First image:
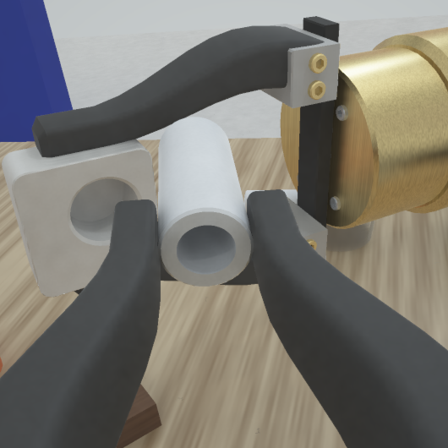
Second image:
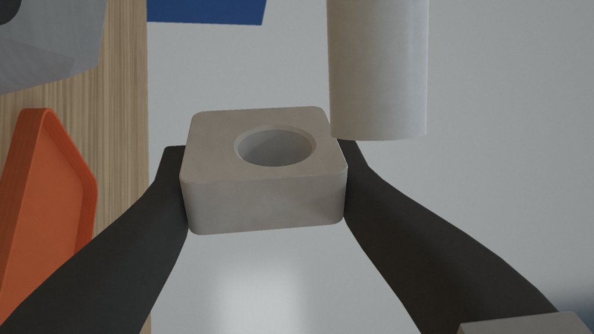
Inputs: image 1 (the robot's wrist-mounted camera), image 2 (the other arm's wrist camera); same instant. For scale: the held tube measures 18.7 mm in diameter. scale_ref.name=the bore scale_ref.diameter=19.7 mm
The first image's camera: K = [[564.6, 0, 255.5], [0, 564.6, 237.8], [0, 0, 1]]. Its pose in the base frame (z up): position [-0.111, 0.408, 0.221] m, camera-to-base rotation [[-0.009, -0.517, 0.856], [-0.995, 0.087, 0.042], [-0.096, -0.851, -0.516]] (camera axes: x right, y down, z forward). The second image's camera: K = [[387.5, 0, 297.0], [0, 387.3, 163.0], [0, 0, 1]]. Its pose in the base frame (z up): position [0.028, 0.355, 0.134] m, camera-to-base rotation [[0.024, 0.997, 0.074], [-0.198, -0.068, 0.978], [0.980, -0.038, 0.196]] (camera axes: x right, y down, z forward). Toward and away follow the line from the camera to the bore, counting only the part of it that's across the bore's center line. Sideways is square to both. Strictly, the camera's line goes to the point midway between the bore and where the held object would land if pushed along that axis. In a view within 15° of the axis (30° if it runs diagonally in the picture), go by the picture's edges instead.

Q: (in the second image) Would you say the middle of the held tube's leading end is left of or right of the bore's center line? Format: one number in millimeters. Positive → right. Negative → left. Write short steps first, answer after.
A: Tip at [377, 133], bore at [274, 143]
Gap along the axis ≈ 14.1 mm
Pushed straight in, it lands at [369, 189]
Its miss has a component of 95.8 px right
Scale that way ≈ 4.14 px/mm
Offset = 95.8 / 4.14 = 23.1 mm
Final answer: 23.1

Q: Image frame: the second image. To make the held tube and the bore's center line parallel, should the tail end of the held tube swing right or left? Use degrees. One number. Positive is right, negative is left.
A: 5

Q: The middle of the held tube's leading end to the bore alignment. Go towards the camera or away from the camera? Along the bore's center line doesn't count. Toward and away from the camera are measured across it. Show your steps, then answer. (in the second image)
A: The second image: tip at [377, 133], bore at [274, 143]
The first image: tip at [194, 150], bore at [106, 212]
Let g be the gap along the axis, d the offset away from the second image's camera, and s the offset to the right in the second image
s ≈ 23.1 mm
In the second image it looks 1.5 mm out along the axis: 0.86 g + 0.5 d - 0.07 s = 1.5
In the first image it looks 27.7 mm across the axis (right is positive): -0.85 d + 0.53 s = 27.7
Solving: g = 14.2 mm, d = -18.2 mm
Final answer: away

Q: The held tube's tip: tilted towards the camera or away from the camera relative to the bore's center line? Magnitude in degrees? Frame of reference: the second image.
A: towards, 21 degrees

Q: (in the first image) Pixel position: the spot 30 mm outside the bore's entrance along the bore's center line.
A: [143, 265]

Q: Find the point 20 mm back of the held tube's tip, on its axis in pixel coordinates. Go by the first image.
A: [198, 186]

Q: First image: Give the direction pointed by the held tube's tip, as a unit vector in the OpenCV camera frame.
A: [-0.14, -0.55, 0.83]

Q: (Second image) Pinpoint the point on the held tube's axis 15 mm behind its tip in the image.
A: [376, 56]

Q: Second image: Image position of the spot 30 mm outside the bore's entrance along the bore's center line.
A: [271, 26]

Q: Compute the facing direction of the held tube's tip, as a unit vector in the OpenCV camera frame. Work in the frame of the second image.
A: [0.05, 0.98, 0.21]

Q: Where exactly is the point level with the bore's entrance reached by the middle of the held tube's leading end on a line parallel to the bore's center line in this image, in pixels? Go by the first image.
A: [174, 133]
